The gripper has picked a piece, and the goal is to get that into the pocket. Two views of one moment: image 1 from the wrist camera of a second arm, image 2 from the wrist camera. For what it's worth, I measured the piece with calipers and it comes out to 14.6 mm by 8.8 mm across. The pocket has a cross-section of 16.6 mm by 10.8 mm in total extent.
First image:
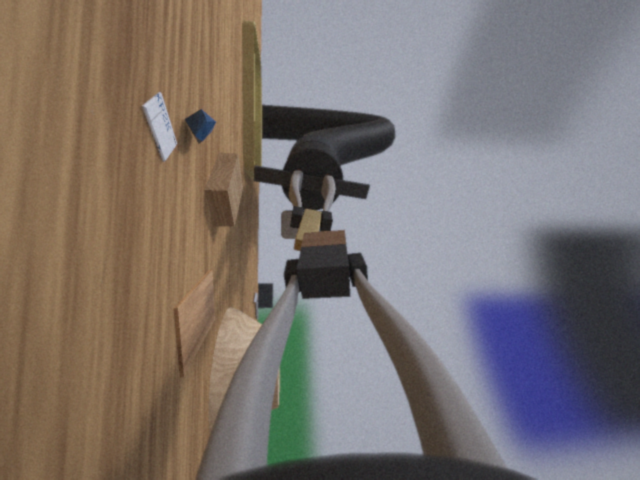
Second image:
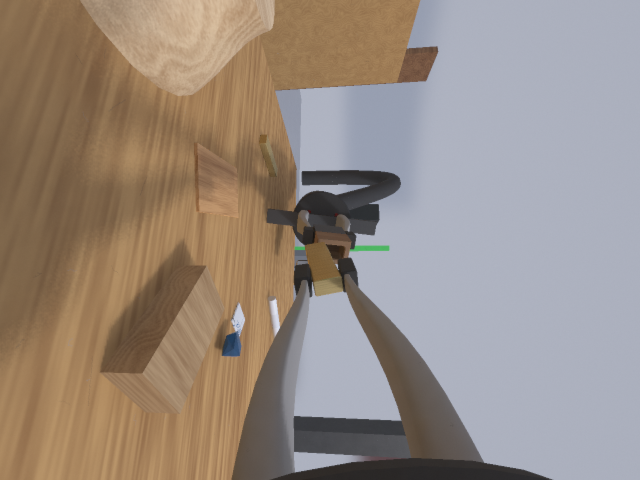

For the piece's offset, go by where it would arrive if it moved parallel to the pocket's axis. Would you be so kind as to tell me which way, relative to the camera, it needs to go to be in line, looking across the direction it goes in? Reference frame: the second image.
Away from the camera
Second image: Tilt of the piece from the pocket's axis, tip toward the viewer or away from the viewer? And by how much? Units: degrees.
1 degree away
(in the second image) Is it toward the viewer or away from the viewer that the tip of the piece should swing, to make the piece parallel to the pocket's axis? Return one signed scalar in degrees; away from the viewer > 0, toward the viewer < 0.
-1
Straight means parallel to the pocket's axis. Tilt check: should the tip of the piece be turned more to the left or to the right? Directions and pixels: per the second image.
right
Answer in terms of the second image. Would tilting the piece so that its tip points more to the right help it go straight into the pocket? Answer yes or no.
yes
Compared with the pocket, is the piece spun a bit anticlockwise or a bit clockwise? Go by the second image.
anticlockwise
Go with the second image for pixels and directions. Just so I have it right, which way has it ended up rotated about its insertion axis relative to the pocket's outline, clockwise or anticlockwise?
Anticlockwise
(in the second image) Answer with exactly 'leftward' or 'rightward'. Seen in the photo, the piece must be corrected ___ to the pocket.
rightward
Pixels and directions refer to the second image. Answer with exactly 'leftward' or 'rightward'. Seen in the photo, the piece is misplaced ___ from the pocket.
leftward
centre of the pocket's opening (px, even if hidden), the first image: (325, 244)
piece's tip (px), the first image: (305, 246)
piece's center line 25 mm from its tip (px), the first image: (308, 230)
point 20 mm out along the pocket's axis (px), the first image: (326, 230)
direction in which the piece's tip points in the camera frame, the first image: [-0.08, 0.45, -0.89]
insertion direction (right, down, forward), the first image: [-0.06, 0.48, -0.88]
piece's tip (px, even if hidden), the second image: (315, 248)
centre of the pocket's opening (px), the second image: (332, 252)
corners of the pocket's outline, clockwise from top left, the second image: (322, 244), (345, 246), (342, 259), (320, 257)
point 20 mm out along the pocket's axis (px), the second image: (337, 263)
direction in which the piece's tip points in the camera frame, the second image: [-0.11, -0.29, 0.95]
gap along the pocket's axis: 3.1 mm
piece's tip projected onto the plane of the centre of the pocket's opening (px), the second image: (315, 247)
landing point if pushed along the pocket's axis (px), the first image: (304, 249)
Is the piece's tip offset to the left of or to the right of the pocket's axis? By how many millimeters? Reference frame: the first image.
12.9 mm left
